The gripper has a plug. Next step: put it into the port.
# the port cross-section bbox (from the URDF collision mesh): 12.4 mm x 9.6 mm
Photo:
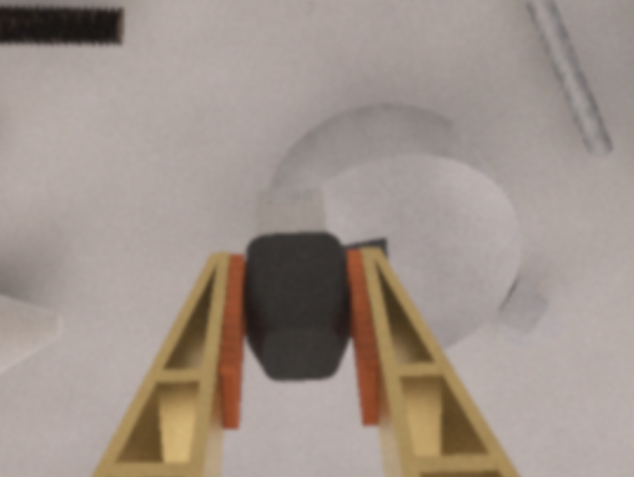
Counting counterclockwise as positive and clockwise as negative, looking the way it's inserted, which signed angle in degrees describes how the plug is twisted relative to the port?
-5°
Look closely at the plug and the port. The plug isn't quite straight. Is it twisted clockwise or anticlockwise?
clockwise
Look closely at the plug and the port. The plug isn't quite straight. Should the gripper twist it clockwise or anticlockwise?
anticlockwise
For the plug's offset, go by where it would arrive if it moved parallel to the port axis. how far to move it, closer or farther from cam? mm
farther, 23.3 mm
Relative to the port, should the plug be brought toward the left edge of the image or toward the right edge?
It should be brought toward the right edge.
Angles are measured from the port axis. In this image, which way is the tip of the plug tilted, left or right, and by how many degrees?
Right, 4 degrees
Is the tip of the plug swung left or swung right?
It's swung right.
